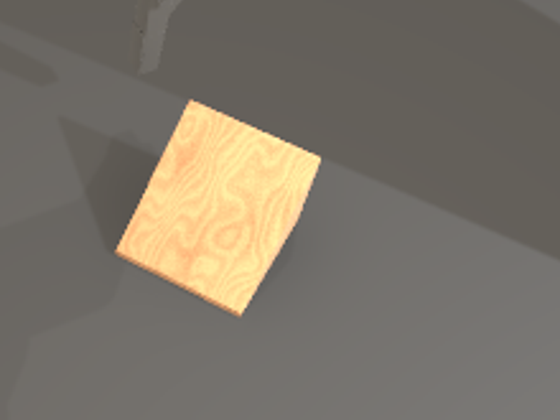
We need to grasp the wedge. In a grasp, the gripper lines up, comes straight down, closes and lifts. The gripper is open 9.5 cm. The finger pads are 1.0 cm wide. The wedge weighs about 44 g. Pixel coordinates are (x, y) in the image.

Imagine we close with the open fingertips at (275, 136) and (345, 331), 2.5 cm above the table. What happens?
It slips out as the fingers close.
